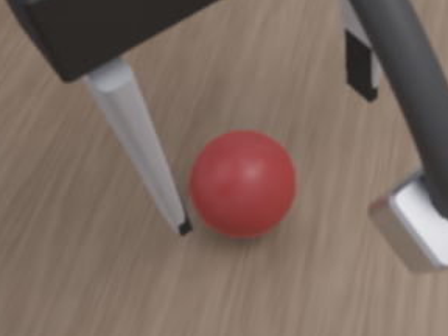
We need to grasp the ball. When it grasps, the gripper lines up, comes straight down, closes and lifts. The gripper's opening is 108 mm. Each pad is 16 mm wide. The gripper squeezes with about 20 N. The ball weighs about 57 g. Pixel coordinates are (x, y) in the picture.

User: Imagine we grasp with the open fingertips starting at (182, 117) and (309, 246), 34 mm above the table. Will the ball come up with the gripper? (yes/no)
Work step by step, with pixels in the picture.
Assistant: Way in: clear.
The fingers overlap it by 23 mm from their tips.
Width at the pads: 54 mm
Once gripped, the pads press on it about 10° from head-on.
Weight: about 57 g
Center of mass: (243, 183), 1 mm horizontally from the middle of where it's gripped
The pads can hold that.
Answer: yes
